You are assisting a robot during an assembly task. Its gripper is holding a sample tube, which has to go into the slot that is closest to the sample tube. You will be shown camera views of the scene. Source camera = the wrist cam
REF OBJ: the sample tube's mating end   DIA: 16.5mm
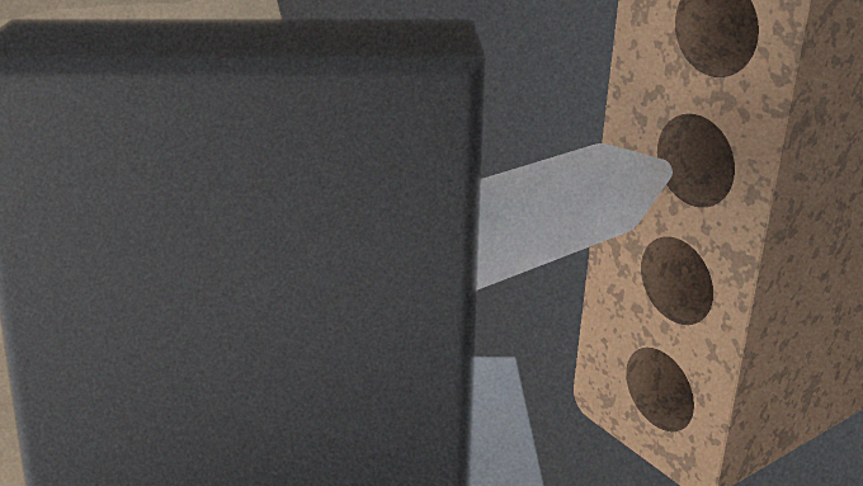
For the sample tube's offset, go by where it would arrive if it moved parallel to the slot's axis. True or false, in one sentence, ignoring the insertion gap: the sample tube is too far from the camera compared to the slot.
True, it is too far from the camera.
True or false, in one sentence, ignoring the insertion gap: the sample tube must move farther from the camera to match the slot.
False, it must not move farther from the camera.
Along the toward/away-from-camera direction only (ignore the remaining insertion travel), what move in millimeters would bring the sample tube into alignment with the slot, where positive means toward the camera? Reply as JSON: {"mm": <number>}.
{"mm": 2.5}
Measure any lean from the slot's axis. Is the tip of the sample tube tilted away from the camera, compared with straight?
Yes
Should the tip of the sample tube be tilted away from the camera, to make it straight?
No
